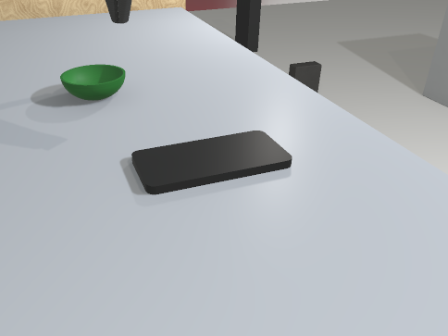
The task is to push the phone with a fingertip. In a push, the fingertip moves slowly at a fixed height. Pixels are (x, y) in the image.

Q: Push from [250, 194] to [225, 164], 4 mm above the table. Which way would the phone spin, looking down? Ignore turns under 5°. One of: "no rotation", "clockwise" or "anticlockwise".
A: anticlockwise
